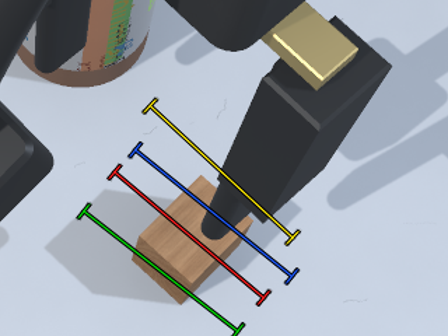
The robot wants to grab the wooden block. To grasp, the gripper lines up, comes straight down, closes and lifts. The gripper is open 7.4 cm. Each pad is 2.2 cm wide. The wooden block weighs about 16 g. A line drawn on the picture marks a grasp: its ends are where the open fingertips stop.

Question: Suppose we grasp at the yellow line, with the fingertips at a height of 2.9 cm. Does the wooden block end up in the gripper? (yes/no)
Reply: no
